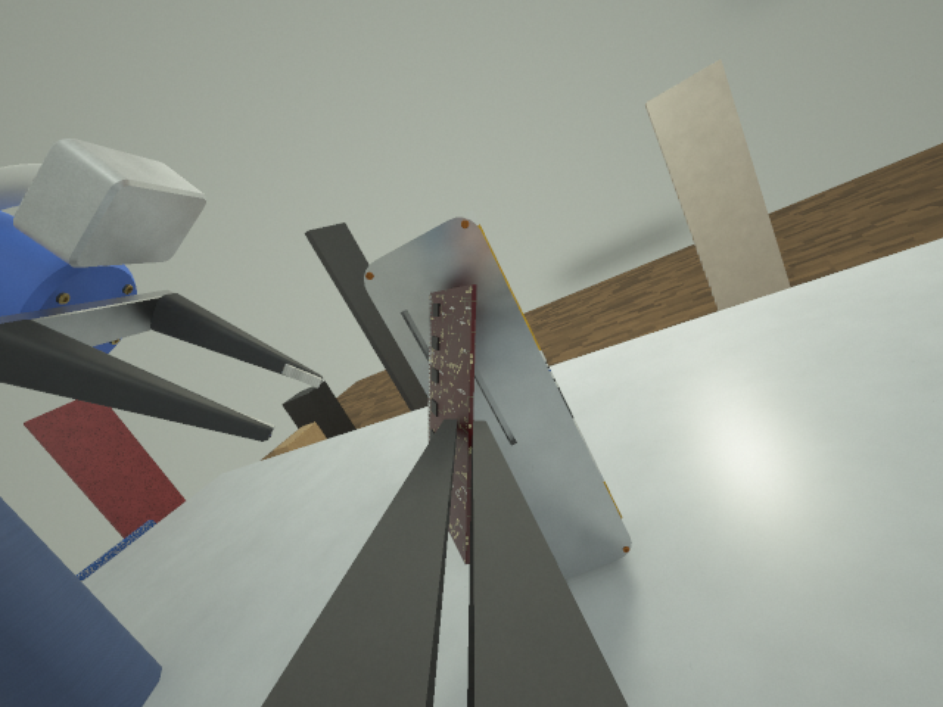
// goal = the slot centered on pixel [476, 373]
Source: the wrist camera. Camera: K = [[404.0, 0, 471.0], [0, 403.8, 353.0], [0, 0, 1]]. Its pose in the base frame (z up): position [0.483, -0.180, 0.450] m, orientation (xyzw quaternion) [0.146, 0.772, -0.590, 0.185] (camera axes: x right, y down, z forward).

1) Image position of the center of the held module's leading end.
(430, 392)

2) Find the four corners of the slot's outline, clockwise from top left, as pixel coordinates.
(430, 297), (437, 293), (517, 442), (510, 445)

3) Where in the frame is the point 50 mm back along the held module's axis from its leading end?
(460, 419)

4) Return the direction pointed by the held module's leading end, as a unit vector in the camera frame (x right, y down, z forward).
[-0.31, -0.10, 0.95]

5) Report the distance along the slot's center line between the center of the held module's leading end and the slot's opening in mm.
30.6 mm

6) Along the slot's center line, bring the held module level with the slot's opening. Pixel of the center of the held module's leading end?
(437, 371)

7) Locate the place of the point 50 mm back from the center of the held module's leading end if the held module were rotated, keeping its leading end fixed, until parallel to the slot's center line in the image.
(412, 445)

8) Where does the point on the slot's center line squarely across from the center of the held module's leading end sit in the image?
(475, 394)

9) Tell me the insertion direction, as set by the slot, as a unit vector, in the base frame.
[-0.04, -1.00, 0.00]

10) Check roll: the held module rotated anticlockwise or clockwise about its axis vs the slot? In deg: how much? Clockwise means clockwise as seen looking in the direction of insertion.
clockwise, 30°

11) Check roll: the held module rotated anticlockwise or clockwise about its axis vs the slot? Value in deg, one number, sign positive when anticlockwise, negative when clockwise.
-30

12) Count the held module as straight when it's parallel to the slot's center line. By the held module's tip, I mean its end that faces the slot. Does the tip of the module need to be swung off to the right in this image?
Yes.

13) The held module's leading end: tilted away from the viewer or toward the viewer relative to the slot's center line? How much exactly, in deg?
away, 14°

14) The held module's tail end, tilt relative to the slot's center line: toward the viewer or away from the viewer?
toward

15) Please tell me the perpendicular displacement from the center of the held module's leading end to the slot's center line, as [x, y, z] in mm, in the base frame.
[-18.5, 0.7, -10.4]

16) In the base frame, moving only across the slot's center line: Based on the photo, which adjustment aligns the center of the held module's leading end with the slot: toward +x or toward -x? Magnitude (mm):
-x, 18.5 mm

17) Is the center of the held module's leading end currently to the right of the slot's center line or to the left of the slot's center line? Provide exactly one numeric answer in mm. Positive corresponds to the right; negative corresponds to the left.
-21.0

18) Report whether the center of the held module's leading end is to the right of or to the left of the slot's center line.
left

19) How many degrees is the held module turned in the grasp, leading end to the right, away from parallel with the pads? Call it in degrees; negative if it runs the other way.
-18
